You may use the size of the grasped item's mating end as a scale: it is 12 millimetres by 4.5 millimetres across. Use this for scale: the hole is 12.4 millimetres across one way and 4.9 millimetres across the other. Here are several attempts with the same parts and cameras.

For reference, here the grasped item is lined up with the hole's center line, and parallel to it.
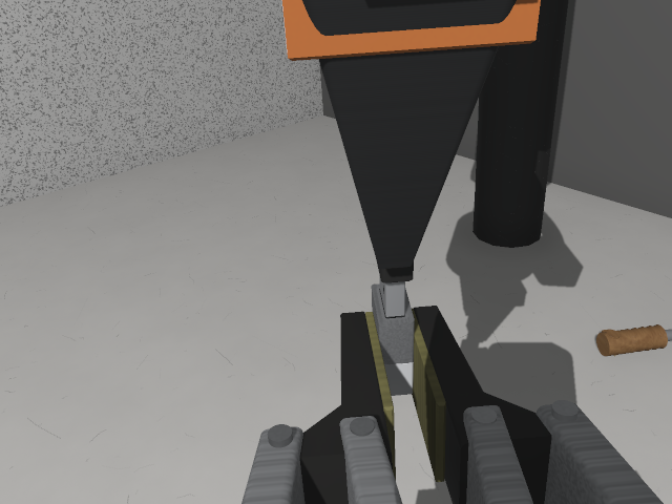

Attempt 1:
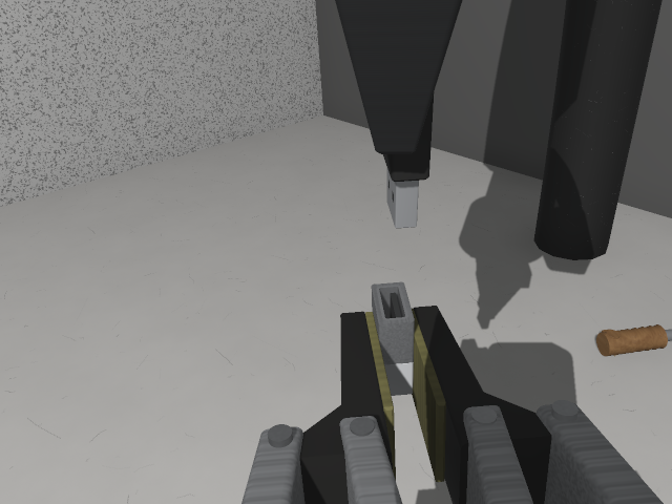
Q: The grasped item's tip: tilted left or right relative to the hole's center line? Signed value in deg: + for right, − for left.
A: -1

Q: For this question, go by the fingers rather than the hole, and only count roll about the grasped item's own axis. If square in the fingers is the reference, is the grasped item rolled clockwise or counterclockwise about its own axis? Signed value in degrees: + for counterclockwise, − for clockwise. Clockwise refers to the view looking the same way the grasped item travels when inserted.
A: 9

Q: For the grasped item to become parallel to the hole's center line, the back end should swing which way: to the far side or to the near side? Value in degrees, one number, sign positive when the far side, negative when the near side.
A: 1

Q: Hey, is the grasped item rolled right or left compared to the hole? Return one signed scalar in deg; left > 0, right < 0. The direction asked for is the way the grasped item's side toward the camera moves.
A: -1

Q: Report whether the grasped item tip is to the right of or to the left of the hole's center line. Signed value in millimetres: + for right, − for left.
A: 2.1

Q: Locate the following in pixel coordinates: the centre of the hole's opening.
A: [391, 302]

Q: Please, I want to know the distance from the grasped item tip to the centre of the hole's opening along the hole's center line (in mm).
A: 27.5

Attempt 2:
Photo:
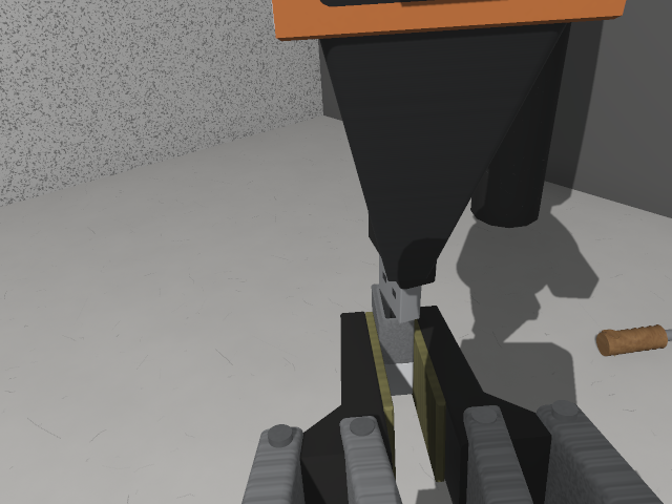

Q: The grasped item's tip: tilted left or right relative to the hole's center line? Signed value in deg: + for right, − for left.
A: -1

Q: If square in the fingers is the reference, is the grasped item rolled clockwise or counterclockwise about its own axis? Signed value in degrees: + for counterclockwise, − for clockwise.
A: 14

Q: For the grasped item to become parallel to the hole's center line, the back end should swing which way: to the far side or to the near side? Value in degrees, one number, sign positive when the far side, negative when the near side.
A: 6

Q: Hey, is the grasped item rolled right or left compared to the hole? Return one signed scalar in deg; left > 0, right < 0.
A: -14

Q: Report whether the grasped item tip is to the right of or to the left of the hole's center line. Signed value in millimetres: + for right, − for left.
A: 1.5

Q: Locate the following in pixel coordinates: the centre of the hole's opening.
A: [391, 302]

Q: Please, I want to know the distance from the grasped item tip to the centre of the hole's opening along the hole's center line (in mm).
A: 11.2

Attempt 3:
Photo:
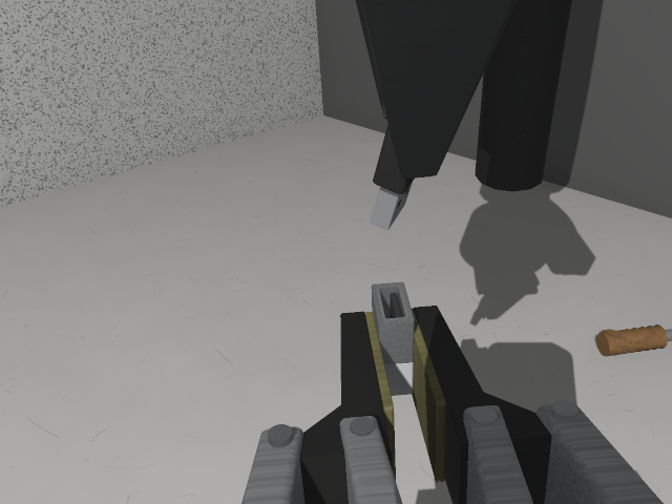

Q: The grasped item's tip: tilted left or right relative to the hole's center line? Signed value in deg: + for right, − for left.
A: -14

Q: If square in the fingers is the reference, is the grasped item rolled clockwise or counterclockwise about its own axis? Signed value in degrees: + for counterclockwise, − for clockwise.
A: -28

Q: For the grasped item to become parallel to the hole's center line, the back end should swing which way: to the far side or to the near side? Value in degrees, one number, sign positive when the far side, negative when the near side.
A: 8

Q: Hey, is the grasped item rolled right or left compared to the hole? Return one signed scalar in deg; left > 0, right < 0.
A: 27

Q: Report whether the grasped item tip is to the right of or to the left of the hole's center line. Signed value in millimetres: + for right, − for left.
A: -0.8

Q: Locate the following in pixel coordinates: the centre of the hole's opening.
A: [391, 302]

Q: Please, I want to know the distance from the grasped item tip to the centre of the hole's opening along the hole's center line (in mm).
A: 22.0

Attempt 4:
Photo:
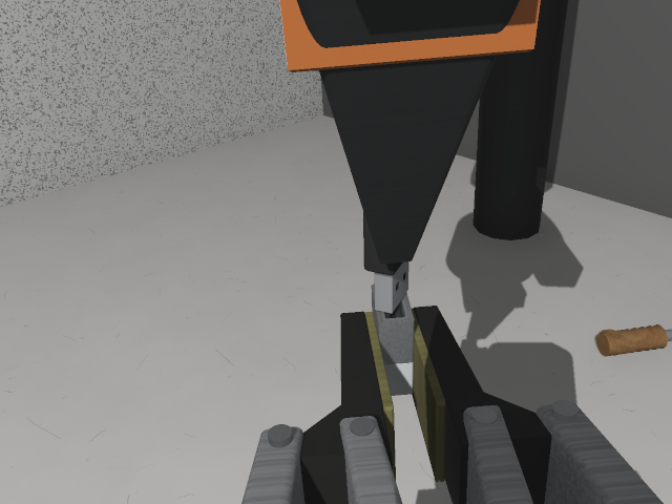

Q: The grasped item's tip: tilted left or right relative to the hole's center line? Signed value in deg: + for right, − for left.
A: -1

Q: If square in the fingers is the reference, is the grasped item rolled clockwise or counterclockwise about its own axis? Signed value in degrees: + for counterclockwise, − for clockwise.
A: -28

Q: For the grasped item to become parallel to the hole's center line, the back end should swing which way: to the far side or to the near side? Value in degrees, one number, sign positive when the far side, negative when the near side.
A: -6

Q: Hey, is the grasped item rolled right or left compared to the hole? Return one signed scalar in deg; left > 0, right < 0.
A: 28

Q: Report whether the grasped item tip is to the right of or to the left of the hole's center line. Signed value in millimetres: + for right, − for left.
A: 0.0

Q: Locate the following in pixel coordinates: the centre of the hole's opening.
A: [391, 302]

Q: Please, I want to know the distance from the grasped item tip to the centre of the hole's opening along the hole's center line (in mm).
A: 0.7

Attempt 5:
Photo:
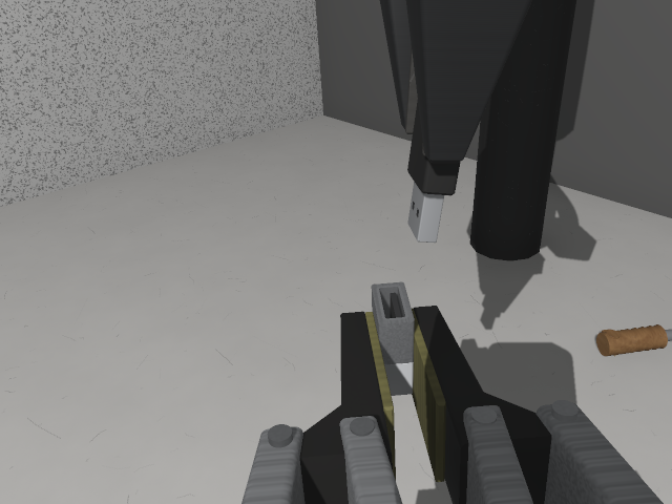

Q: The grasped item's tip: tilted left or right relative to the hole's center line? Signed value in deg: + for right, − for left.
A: -7

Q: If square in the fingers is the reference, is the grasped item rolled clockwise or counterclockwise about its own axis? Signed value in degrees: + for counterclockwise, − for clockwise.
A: 0

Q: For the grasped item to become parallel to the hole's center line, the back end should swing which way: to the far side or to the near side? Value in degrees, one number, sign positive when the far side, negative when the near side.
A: -11

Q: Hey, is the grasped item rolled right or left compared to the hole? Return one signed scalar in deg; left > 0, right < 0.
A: 0

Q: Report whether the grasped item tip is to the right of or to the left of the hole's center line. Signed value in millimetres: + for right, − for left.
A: 6.8

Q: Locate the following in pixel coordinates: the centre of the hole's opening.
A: [391, 302]

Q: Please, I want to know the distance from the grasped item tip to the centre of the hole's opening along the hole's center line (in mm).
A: 17.3
